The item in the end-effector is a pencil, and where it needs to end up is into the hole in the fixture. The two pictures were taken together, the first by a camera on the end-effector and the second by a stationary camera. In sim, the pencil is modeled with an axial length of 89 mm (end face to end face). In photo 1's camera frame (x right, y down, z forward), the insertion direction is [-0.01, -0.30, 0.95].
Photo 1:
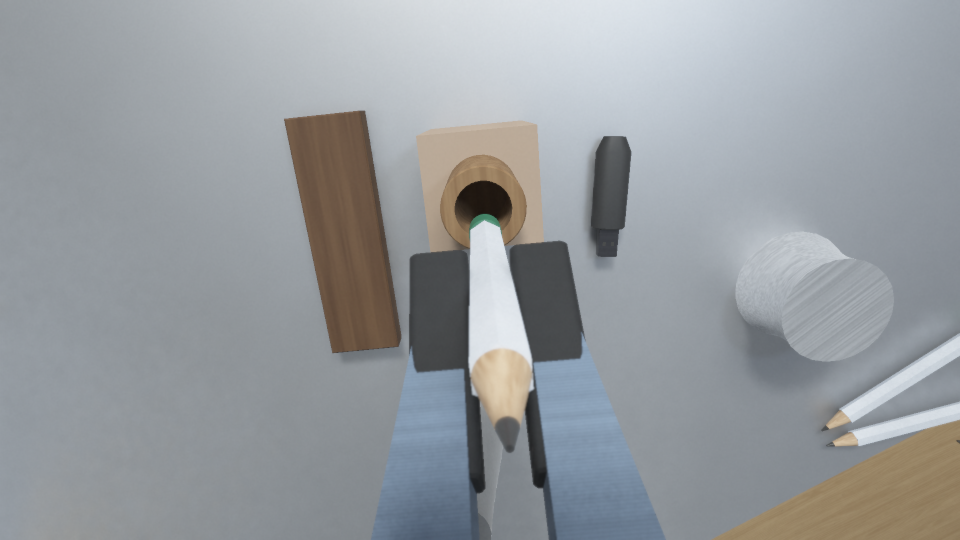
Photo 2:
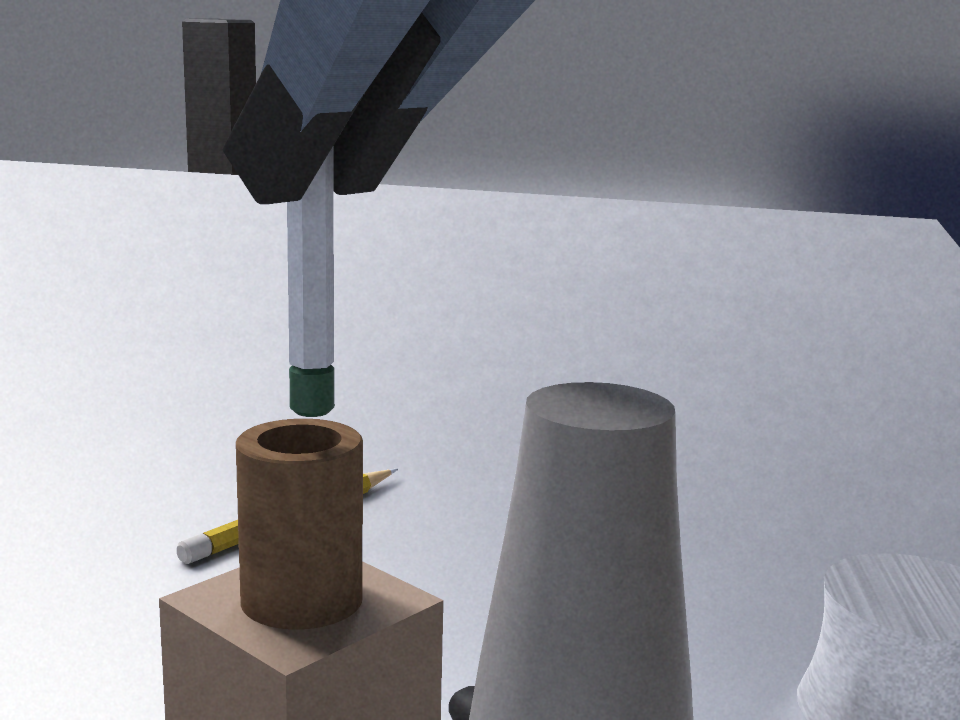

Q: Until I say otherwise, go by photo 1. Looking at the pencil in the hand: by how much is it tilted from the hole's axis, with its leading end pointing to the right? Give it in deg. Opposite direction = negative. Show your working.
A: Leading end at (484, 228)
50 mm back along its center line: (492, 296)
If it were straight, that would be at (490, 298)
The difference has a component of 2.2 px to the right
At about 6.34 px/mm, that's 2.2 / 6.34 = 0.3 mm
Its rear end leans asin(0.3 / 50) = 0° that way
Answer: 0

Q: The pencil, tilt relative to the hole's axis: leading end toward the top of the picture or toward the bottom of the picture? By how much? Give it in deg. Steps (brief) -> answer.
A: Leading end at (484, 228)
50 mm back along its center line: (492, 296)
If it were straight, that would be at (490, 298)
The difference has a component of 2.3 px toward the top of the picture
At about 5.95 px/mm, that's 2.3 / 5.95 = 0.4 mm
Its rear end leans asin(0.4 / 50) = 0° that way
Answer: 0°

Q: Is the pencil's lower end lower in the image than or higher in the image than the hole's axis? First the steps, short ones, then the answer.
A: Leading end at (484, 228), hole at (483, 209)
Gap along the axis ≈ 6.1 mm
Pushed straight in, it lands at (484, 223)
Its miss has a component of 14.1 px toward the bottom of the picture
Scale that way ≈ 3.79 px/mm
Offset = 14.1 / 3.79 = 3.7 mm
Answer: Lower
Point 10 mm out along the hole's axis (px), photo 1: (484, 217)
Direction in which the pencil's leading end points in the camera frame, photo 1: [-0.02, -0.29, 0.96]
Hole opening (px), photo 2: (299, 438)
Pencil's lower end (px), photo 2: (312, 411)
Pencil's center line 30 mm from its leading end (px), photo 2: (310, 242)
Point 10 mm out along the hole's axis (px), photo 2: (298, 385)
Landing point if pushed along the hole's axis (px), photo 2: (312, 444)
